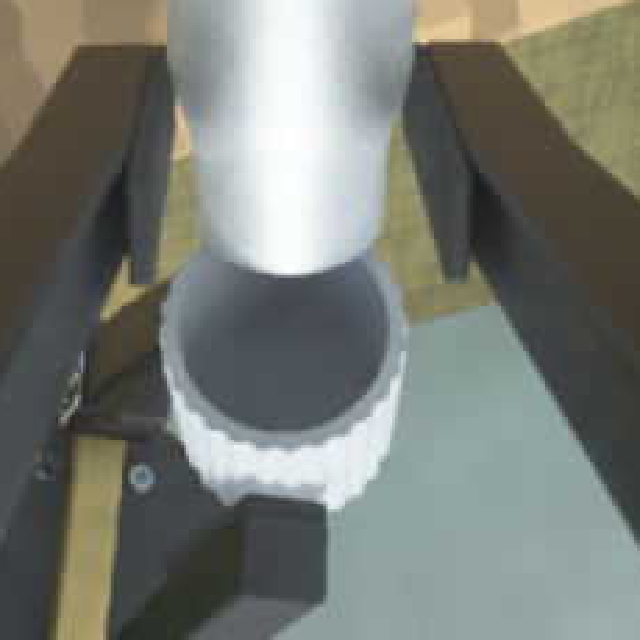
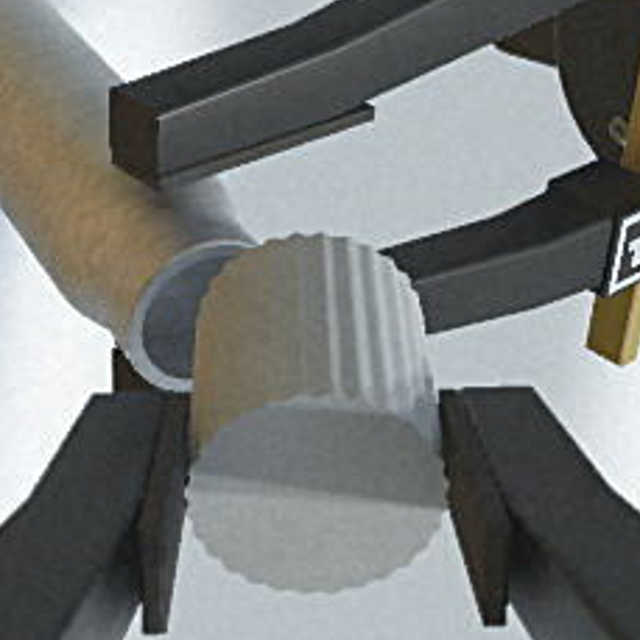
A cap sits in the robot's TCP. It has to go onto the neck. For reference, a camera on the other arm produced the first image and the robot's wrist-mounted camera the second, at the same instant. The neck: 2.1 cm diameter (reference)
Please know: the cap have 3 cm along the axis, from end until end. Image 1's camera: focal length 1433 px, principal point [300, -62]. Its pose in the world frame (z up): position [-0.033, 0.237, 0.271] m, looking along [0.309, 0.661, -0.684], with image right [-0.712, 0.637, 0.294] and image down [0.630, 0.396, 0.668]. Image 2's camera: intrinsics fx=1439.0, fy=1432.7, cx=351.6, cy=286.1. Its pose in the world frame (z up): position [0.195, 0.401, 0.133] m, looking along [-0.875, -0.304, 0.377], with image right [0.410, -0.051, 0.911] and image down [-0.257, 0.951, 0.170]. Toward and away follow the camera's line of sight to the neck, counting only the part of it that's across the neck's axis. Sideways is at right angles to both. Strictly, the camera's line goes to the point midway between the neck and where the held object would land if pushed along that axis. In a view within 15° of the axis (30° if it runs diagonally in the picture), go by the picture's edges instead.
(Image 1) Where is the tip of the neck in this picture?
[289, 212]

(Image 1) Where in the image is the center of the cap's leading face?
[283, 325]

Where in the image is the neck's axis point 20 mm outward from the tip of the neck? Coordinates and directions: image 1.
[288, 346]

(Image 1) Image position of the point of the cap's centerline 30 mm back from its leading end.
[286, 409]

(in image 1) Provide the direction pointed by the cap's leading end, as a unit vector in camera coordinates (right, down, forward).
[0.00, -0.57, -0.82]

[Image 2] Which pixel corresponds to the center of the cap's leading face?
[310, 328]

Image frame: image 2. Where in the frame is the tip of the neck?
[208, 319]

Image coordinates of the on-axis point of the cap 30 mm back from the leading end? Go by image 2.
[317, 497]

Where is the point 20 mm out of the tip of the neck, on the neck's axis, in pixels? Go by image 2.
[285, 411]

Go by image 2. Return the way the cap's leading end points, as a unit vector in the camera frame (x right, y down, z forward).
[-0.05, -0.55, 0.84]

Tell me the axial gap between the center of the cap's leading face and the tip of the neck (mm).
7.5 mm

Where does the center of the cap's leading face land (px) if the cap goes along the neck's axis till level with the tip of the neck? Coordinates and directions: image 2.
[281, 297]

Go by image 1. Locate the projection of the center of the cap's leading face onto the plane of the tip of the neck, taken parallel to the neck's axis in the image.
[283, 272]

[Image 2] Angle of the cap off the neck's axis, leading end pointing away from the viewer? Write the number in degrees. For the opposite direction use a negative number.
+14.9

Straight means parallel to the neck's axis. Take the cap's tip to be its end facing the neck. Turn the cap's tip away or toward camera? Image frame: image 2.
toward

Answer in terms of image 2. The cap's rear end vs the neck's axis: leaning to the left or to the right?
Left

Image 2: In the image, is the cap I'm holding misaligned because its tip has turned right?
Yes

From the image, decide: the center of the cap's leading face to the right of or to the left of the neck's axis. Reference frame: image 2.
Right

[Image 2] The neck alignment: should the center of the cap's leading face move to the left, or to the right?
Left

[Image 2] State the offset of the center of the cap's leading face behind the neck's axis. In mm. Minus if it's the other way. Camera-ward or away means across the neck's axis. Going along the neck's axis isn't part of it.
+5.0
